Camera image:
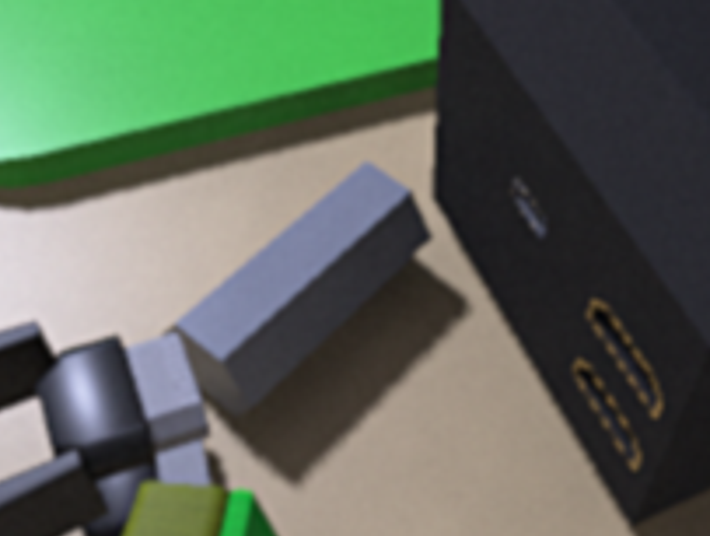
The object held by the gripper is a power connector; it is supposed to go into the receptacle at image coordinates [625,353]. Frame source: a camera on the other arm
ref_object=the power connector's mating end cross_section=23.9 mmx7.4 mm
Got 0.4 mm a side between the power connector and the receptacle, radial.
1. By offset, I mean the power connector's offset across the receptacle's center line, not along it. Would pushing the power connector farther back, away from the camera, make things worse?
Yes
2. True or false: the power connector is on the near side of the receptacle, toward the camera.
False
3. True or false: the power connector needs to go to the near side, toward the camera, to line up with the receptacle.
True
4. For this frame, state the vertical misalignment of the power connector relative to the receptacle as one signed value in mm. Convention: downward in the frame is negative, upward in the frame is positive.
+27 mm
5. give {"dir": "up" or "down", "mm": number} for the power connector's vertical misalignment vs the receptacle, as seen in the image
{"dir": "up", "mm": 27}
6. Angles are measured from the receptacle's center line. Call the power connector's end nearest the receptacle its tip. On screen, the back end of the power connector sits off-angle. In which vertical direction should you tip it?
Down
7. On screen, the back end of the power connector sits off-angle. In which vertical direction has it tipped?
Up
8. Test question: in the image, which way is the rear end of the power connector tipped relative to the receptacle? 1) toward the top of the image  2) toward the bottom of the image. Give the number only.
1
